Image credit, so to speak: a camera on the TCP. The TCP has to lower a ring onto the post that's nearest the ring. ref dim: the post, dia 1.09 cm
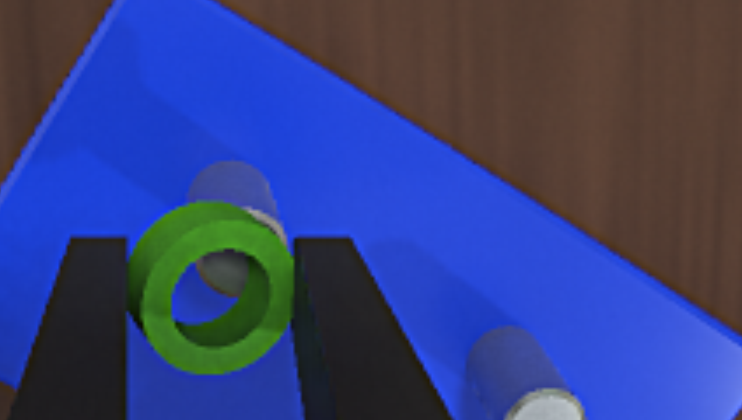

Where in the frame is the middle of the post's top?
(242, 255)

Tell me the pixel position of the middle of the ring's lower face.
(200, 276)

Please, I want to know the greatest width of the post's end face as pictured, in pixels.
83 px

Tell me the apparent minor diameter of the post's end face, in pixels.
77 px

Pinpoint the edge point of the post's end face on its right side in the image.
(282, 248)

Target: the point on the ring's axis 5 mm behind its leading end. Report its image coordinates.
(215, 293)

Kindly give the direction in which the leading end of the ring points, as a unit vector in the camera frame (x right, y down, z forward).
[-0.32, -0.32, 0.89]

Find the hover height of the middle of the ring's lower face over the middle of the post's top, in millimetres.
4 mm

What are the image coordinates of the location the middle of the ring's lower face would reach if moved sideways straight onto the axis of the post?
(244, 266)

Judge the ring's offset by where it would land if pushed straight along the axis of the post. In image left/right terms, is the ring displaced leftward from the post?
Yes

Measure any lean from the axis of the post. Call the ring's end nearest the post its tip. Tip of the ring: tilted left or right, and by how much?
Left by 16.4°

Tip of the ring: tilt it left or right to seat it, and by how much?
Right by 16.4°
